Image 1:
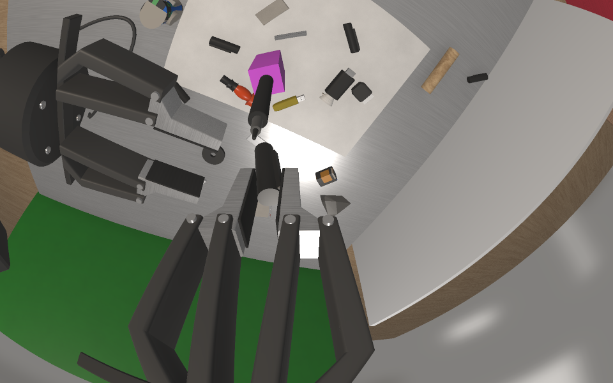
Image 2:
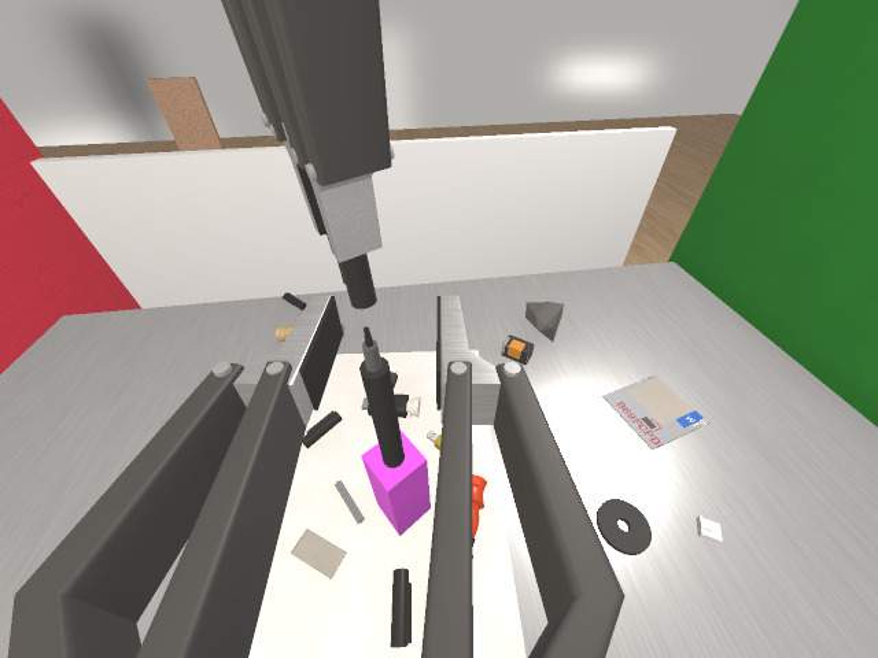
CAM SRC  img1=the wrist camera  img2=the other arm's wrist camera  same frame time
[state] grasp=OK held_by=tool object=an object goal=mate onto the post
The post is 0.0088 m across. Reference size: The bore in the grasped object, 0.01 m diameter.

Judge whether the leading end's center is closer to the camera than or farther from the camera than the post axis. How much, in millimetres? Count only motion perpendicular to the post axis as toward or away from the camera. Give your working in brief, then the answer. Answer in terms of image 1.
Image 1: leading end at (264, 150), post at (254, 138)
Image 2: leading end at (364, 302), post at (366, 328)
Let g be the gap along the axis, d the offset away from image 1's camera, and s the offset to the right in image 1
s ≈ 7.9 mm
In image 1 it looks 6.4 mm out along the axis: 0.52 g + 0.85 d - 0.04 s = 6.4
In image 2 it looks 12.7 mm out along the axis: 0.76 g + 0.01 d + 0.65 s = 12.7
Solving: g = 9.9 mm, d = 1.8 mm
So: 1.8 mm farther

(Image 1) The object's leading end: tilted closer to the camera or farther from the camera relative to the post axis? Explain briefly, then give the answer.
Leading end at (264, 150)
30 mm back along its center line: (267, 178)
If it were straight, that would be at (260, 179)
The difference has a component of 1.3 px closer to the camera
At about 1.34 px/mm, that's 1.3 / 1.34 = 1.0 mm
Its tail end leans asin(1.0 / 30) = 2° that way, so its leading end points farther from the camera
So: Farther

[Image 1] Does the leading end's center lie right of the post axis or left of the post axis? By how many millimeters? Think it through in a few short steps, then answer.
Leading end at (264, 150), post at (254, 138)
Gap along the axis ≈ 9.8 mm
Pushed straight on, it lands at (264, 142)
Its miss has a component of 11.4 px right
Scale that way ≈ 1.44 px/mm
Offset = 11.4 / 1.44 = 7.9 mm
So: 7.9 mm right

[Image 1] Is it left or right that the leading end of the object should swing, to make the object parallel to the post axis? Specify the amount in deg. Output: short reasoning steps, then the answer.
Leading end at (264, 150)
30 mm back along its center line: (267, 178)
If it were straight, that would be at (260, 179)
The difference has a component of 6.2 px right
At about 1.75 px/mm, that's 6.2 / 1.75 = 3.5 mm
Its tail end leans asin(3.5 / 30) = 7° that way, so its leading end points left
So: 7 degrees right

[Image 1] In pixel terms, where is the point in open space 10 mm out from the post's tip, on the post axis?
(252, 146)

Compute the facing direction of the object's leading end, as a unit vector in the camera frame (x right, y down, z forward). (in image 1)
[-0.20, -0.67, 0.72]

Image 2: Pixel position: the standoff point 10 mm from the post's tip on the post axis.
(362, 312)

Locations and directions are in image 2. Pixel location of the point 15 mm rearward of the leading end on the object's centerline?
(357, 275)

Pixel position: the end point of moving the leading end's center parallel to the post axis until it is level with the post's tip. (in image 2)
(367, 317)

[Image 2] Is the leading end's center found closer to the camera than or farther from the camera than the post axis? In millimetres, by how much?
8.0 mm farther

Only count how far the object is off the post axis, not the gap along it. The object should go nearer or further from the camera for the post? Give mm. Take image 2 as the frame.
Nearer, 8.0 mm.
